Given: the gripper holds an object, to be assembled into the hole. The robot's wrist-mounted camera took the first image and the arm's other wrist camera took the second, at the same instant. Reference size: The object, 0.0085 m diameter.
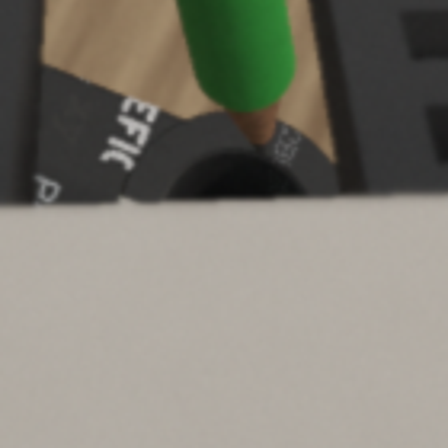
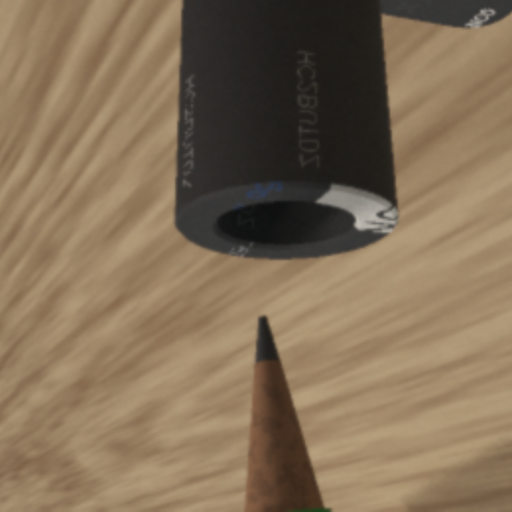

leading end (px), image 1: (263, 151)
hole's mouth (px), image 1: (235, 226)
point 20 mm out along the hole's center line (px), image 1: (236, 140)
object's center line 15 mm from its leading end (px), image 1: (246, 73)
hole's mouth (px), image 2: (286, 226)
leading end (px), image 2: (262, 316)
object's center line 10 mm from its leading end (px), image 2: (275, 428)
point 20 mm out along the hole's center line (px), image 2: (292, 451)
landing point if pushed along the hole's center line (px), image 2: (261, 240)
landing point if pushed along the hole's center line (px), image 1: (261, 182)

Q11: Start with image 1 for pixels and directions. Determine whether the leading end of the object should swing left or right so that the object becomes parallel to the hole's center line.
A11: left

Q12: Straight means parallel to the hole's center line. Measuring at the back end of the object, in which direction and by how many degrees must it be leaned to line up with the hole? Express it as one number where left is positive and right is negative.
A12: -6°

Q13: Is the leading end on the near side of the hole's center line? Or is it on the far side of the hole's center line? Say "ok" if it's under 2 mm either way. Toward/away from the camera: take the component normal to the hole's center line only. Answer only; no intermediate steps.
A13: far side

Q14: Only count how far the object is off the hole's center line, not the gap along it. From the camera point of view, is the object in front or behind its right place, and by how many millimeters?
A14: Behind, 4.1 mm

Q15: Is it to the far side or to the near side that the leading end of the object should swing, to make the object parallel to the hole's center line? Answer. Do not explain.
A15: far side

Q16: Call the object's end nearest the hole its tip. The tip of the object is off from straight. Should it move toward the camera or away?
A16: away
